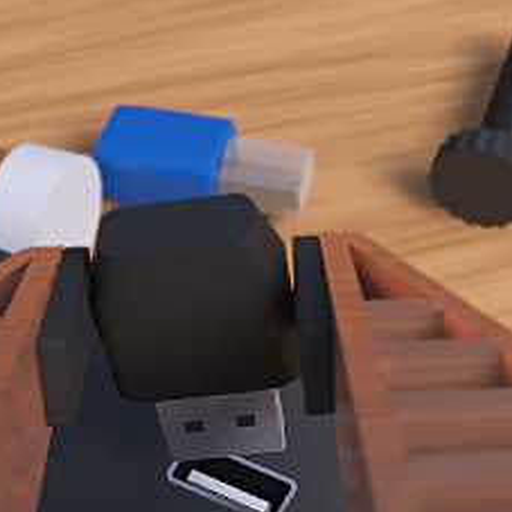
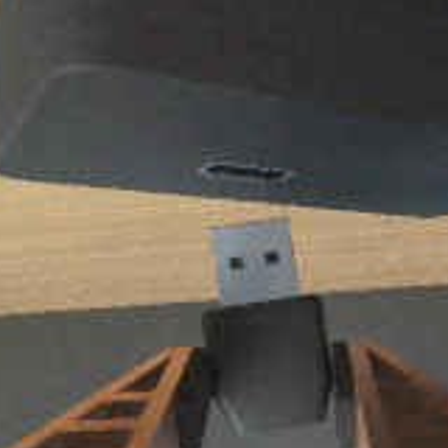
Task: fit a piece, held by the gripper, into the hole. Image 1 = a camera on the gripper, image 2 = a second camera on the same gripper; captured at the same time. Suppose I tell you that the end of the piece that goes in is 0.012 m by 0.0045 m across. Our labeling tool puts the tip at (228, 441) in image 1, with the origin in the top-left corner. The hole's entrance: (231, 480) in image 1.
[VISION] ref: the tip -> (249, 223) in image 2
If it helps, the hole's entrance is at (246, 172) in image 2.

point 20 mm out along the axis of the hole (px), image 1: (221, 370)
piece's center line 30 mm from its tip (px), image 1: (176, 231)
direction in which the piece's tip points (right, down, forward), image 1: [0.11, 0.69, 0.72]
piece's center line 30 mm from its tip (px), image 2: (279, 420)
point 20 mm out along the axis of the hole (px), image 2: (253, 305)
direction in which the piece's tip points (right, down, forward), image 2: [-0.14, -0.99, -0.09]
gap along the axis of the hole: 7.7 mm
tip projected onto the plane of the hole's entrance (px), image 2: (246, 172)
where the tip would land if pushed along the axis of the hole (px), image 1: (231, 480)
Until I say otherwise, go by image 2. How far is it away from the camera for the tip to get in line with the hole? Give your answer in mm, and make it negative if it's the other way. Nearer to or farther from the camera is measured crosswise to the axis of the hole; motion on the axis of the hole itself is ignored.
-0.1
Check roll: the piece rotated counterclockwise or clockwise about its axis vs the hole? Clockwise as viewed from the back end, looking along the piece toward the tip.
counterclockwise
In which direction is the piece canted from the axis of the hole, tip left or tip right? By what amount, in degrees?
left, 6.1°
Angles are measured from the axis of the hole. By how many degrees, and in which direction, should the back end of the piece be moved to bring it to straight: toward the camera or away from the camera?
3.7°, toward the camera
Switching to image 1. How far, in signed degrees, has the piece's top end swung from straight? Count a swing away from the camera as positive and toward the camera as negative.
+4.4°
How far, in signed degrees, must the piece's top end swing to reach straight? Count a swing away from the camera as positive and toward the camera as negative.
-4.4°
